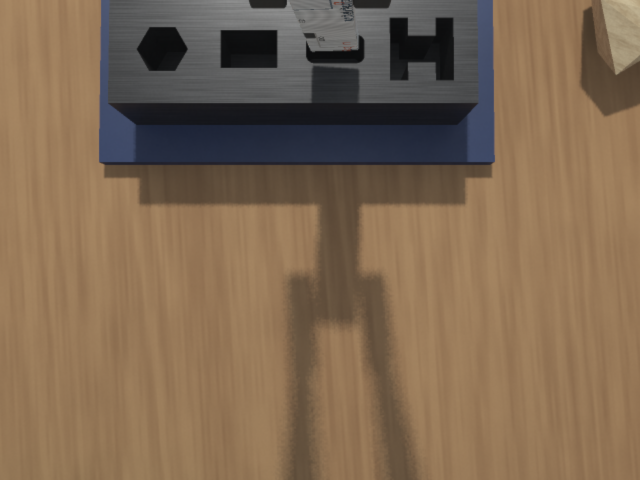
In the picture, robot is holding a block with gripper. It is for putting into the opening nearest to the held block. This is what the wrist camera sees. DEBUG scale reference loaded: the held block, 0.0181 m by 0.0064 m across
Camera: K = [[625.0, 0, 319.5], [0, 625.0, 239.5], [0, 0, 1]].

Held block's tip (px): x=334, y=42
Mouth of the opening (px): x=335, y=49
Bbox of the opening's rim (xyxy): [305, 34, 364, 63]
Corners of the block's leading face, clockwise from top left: x=310, y=34, x=358, y=32, x=358, y=50, x=310, y=51
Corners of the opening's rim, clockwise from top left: x=305, y=34, x=364, y=34, x=364, y=63, x=305, y=63
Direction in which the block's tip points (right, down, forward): [0.09, -0.06, 0.99]
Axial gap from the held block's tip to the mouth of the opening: 11.4 mm
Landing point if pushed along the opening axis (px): x=333, y=52
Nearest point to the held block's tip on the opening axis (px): x=336, y=38

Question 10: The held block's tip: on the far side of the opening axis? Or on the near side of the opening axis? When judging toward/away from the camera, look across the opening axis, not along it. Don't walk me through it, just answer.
Near side

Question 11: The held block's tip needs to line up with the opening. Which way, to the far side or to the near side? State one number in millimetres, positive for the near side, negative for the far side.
-1.5

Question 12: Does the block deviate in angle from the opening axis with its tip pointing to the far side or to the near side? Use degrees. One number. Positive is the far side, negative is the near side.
6

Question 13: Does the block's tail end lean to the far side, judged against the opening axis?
No

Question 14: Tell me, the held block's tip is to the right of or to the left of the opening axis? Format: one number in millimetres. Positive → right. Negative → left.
-0.6

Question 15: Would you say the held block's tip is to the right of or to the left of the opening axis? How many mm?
0.6 mm left

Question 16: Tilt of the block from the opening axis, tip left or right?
Right
